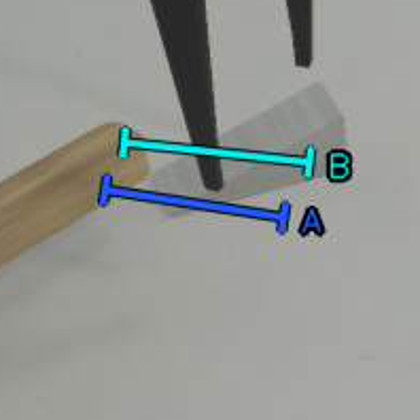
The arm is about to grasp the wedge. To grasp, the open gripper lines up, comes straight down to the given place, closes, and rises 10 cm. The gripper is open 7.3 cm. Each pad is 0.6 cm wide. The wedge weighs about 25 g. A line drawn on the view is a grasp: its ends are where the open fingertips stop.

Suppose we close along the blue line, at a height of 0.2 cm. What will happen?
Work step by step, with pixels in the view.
Open fingertips: [105, 189] and [283, 217]
Way in: clear.
The fingers overlap it by 0.6 cm from their tips.
They meet a corner or a slope.
That's too steep for friction to hold.
Answer: It slips out as the fingers close.
